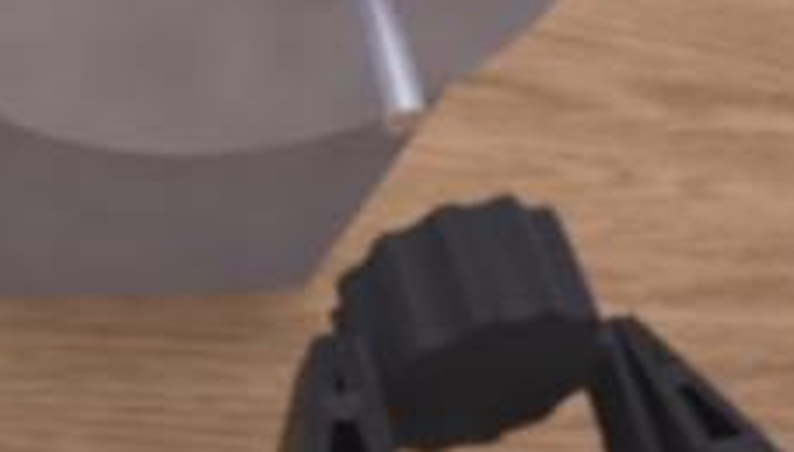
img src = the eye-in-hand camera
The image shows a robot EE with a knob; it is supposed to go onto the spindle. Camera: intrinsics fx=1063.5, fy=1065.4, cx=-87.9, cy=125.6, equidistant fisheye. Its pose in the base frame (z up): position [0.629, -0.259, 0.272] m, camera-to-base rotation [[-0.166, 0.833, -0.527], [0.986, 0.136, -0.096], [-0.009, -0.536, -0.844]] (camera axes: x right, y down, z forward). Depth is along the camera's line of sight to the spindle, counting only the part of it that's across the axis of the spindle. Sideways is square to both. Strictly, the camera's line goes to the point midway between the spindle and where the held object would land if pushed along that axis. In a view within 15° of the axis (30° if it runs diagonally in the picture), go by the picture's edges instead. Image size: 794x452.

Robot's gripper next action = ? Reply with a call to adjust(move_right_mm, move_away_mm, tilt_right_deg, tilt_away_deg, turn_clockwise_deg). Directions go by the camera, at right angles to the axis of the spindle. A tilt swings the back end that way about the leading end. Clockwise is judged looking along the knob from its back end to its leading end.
adjust(-0.8, 1.3, -6, 11, 0)
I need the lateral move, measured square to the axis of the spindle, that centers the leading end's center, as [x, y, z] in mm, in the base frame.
[0.0, -0.1, -1.5]
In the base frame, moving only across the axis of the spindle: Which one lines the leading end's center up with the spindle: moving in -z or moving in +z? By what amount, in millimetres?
1.5 mm -z
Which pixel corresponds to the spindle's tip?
(405, 121)
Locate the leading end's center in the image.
(450, 279)
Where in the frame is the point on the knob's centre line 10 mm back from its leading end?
(473, 347)
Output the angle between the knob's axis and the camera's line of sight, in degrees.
59
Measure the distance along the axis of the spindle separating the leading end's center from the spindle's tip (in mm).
24.1
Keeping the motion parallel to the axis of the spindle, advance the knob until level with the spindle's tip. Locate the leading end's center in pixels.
(409, 115)
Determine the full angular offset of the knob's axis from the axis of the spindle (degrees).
12
